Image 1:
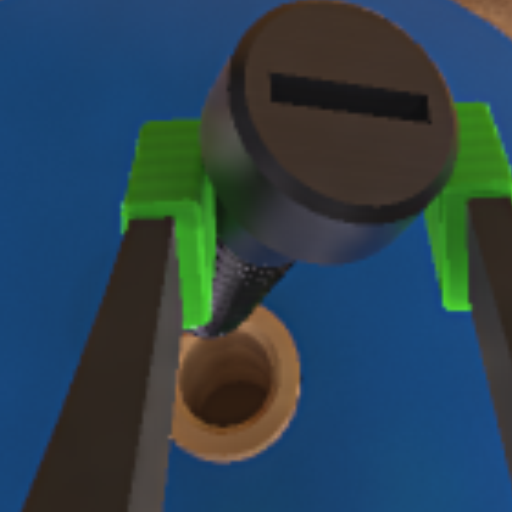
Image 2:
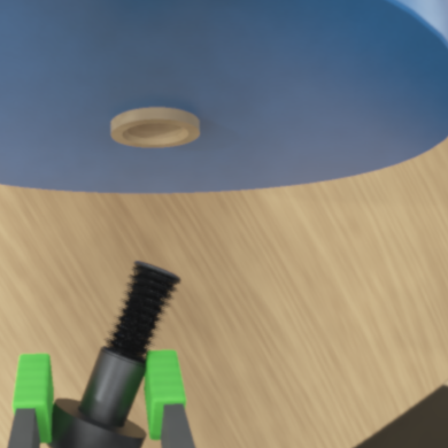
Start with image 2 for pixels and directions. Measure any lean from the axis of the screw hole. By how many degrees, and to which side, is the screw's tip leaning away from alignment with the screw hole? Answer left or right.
22 degrees, right
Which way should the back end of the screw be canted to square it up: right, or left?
It should be canted right.
